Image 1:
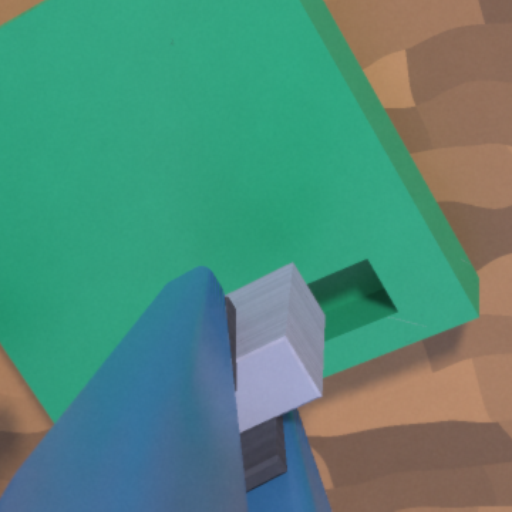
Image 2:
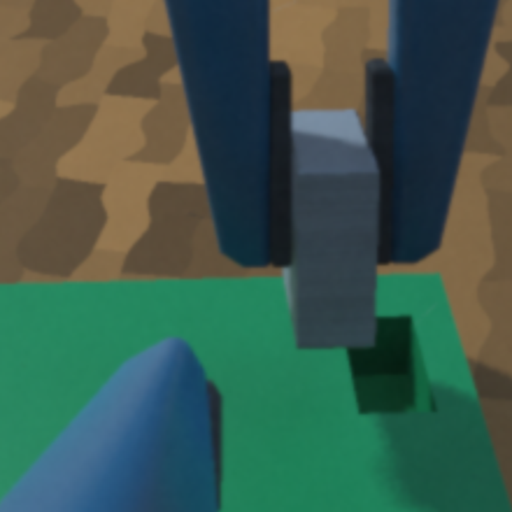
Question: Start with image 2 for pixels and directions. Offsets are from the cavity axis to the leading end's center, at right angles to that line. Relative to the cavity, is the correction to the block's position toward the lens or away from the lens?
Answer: Away from the lens
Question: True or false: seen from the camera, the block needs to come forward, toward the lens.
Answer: False
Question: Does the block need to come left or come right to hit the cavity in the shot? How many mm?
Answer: Right, 8 mm
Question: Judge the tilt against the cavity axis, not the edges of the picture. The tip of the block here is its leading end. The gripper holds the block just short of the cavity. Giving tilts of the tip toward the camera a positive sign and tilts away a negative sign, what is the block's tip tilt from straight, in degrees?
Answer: +8°
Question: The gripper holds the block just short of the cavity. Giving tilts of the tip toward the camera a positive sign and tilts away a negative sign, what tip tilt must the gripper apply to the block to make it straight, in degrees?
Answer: -8°
